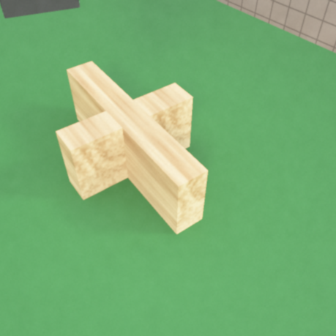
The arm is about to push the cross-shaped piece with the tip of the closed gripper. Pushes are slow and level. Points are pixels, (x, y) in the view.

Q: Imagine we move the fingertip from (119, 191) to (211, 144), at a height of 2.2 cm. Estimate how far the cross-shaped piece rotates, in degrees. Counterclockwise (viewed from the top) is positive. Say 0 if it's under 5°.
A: 46
